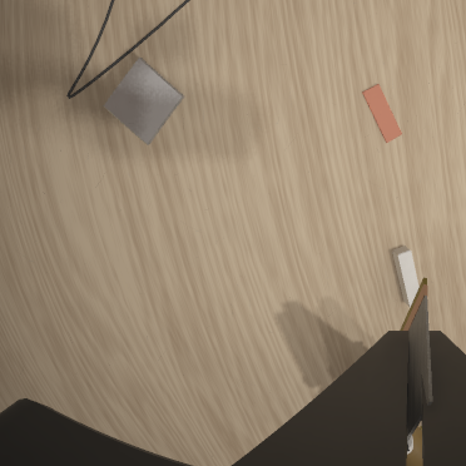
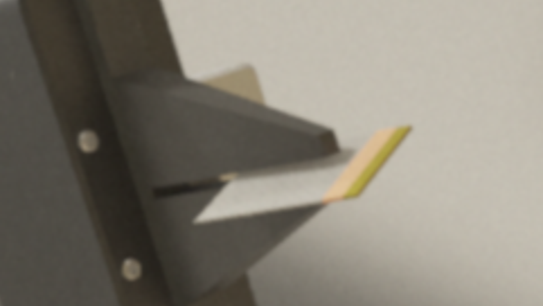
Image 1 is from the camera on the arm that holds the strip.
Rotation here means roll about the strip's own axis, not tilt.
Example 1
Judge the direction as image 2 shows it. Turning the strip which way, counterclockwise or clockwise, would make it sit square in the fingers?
Clockwise

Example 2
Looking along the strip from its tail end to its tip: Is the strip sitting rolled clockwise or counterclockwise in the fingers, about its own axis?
Clockwise

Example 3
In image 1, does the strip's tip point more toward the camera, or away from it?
Away

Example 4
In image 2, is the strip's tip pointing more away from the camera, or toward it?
Toward
